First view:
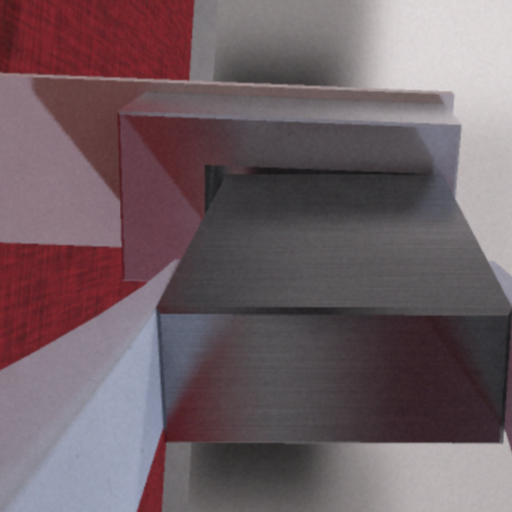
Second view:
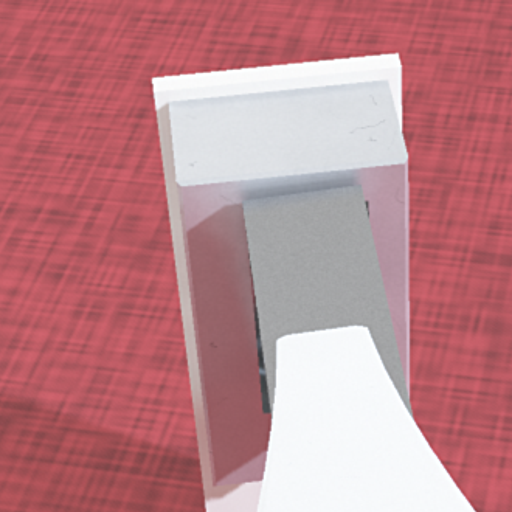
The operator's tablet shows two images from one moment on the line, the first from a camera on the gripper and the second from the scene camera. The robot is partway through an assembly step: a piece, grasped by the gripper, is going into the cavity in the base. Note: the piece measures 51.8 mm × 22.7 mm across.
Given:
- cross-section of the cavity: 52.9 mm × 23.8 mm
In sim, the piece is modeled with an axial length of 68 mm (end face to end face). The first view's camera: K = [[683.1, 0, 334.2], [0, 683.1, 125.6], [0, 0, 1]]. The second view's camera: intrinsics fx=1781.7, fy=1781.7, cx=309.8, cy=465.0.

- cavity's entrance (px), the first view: (312, 215)
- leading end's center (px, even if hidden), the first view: (334, 218)
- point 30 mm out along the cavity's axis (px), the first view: (307, 267)
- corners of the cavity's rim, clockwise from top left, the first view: (204, 164), (422, 173), (416, 264), (204, 256)
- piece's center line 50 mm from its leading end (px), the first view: (334, 320)
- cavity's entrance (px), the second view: (313, 312)
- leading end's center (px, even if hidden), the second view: (312, 295)
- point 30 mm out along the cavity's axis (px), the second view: (330, 413)
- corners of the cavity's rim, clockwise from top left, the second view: (245, 213), (368, 200), (373, 401), (262, 413)
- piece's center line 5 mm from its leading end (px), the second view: (315, 311)
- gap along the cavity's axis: 1.2 mm
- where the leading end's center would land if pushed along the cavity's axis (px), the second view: (311, 291)
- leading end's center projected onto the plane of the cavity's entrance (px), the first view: (334, 216)

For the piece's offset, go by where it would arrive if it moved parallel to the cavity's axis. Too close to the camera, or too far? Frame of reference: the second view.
Too close.

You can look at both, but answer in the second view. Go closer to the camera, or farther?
Farther.

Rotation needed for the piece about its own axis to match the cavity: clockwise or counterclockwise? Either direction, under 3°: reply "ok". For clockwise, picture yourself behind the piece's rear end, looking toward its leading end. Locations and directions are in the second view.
ok

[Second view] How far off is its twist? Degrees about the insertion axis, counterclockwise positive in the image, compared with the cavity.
+2.2
